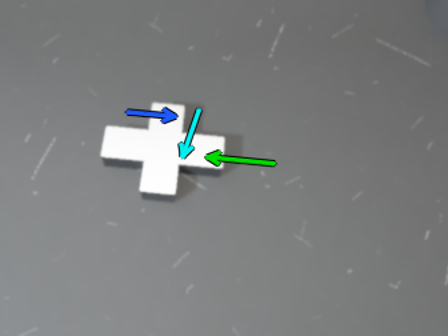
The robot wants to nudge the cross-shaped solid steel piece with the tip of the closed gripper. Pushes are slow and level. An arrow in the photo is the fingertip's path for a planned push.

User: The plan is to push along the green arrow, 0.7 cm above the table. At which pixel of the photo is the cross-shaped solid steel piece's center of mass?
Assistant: (163, 152)

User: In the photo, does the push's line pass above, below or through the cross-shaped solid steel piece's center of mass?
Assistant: Through it

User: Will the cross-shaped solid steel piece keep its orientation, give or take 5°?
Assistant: Yes.
